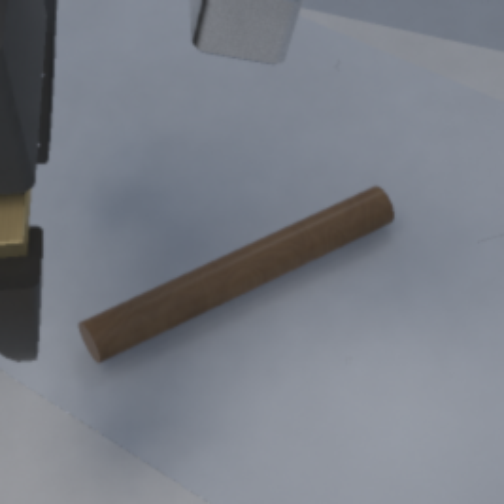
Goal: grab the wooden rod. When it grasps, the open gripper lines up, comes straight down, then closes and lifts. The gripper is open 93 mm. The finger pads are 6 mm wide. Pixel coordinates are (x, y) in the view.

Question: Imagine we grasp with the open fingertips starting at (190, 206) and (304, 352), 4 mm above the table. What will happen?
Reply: It's held firmly, and lifts cleanly.
